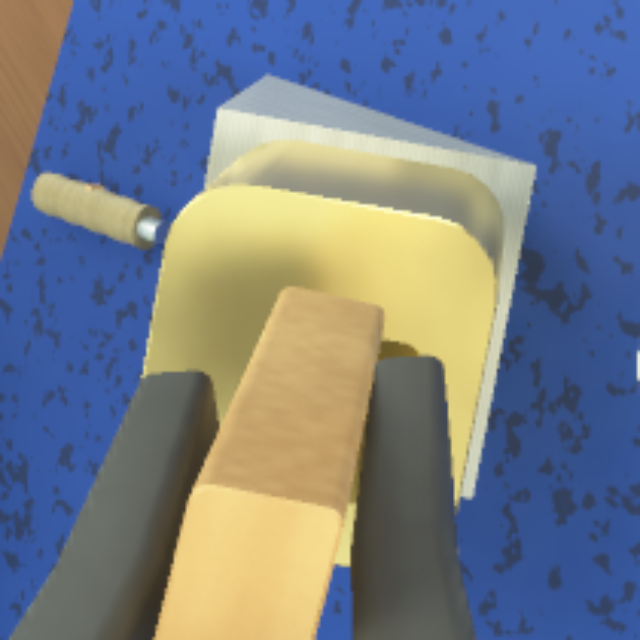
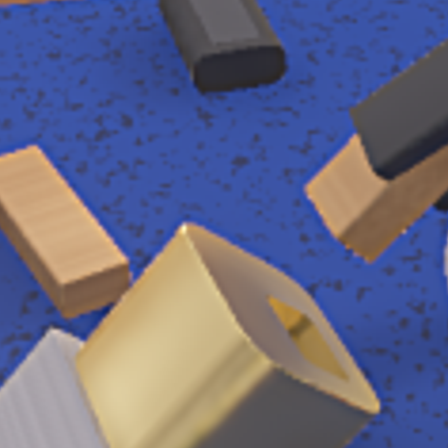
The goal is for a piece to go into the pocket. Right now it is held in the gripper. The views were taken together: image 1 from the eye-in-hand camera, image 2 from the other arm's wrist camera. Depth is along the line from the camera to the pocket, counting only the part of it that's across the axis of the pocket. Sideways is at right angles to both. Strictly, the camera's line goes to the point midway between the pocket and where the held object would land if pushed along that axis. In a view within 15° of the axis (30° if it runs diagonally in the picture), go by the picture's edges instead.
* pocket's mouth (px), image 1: (351, 419)
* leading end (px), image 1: (315, 374)
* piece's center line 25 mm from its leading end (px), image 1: (291, 451)
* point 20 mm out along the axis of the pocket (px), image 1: (332, 473)
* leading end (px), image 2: (337, 226)
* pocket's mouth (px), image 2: (307, 337)
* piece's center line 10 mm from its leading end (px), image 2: (371, 191)
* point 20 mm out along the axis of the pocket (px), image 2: (371, 268)
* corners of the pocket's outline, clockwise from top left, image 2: (263, 291), (310, 316), (353, 384), (305, 360)
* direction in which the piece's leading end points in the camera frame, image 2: [-0.66, 0.67, 0.34]
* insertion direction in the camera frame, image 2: [-0.62, 0.70, 0.35]
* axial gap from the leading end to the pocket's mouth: 20 mm
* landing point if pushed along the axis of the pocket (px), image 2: (273, 296)
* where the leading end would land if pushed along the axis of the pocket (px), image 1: (337, 328)

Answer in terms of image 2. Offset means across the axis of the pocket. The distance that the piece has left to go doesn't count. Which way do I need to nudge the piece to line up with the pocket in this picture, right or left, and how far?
Right, 11 mm

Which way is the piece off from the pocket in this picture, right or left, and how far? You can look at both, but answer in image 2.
Left, 11 mm

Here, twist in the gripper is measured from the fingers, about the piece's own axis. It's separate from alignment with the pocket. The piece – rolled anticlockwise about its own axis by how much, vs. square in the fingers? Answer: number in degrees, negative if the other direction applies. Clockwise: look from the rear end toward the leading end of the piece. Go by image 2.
-17

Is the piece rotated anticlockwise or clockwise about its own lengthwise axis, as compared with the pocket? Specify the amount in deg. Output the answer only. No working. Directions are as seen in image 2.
4 deg clockwise

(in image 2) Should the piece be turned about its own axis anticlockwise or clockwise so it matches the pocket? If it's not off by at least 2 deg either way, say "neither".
anticlockwise

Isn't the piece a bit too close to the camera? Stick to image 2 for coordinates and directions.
No

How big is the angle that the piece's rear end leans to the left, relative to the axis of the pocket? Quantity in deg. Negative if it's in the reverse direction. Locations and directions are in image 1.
-2

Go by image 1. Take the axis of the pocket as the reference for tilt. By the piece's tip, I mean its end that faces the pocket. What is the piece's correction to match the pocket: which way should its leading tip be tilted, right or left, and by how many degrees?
Right, 2 degrees

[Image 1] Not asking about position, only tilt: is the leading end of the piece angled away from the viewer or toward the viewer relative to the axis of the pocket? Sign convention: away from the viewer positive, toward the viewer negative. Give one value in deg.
-1
